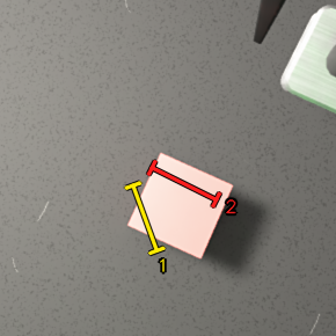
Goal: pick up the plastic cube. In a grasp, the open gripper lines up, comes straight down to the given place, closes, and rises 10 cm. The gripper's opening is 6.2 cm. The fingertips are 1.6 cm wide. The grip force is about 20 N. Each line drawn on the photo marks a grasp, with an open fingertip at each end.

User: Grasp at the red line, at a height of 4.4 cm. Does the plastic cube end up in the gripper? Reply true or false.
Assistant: false
